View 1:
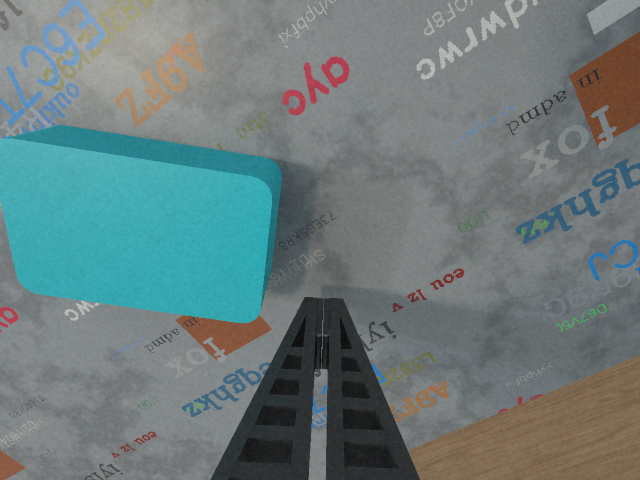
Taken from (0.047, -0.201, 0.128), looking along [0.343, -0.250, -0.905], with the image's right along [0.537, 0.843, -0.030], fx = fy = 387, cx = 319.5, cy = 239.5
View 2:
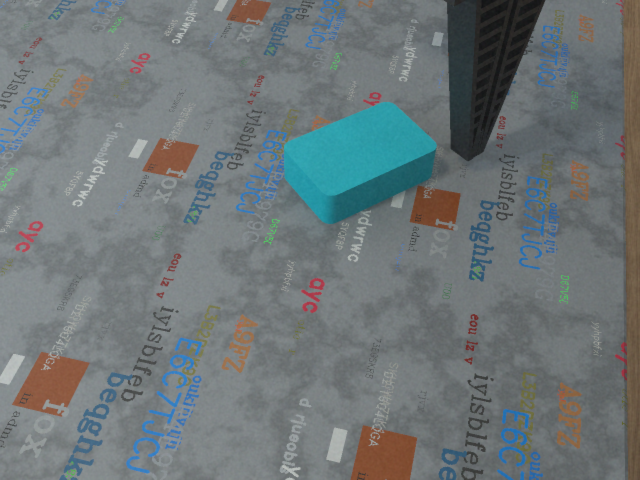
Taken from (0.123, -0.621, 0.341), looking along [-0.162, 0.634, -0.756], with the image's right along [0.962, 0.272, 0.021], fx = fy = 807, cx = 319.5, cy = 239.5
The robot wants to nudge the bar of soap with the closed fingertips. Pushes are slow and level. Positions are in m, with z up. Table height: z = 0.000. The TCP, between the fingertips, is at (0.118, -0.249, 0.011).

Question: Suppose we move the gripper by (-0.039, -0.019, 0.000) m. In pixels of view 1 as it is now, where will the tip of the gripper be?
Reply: (216, 258)

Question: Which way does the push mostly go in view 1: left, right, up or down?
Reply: left

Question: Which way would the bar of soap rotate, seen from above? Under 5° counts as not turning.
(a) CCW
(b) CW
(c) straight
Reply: c

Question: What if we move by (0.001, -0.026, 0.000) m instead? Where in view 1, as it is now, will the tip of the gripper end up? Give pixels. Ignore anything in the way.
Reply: (268, 345)

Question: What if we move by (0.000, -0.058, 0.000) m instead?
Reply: (203, 374)

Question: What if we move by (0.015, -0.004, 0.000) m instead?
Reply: (334, 345)

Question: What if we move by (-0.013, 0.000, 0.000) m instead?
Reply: (303, 287)
